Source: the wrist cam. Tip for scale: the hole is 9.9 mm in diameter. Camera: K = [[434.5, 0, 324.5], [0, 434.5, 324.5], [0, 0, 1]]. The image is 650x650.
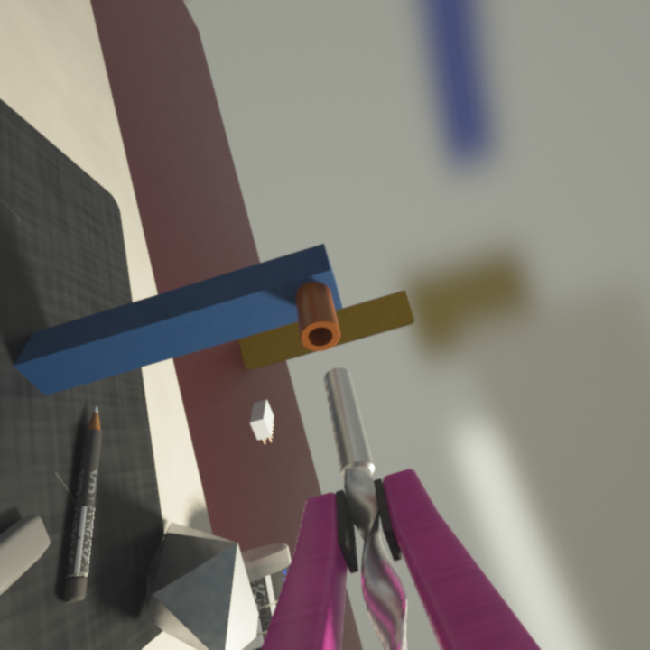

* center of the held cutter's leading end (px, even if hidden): (336, 375)
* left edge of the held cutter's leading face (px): (326, 377)
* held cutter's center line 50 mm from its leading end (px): (365, 505)
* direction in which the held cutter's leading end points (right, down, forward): [-0.13, -0.59, 0.79]
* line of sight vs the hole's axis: 41°
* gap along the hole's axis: 22 mm
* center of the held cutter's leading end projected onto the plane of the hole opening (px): (329, 336)
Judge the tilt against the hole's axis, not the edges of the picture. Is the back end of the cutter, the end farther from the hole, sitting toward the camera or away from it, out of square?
Toward the camera
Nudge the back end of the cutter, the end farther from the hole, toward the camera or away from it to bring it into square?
Away from it
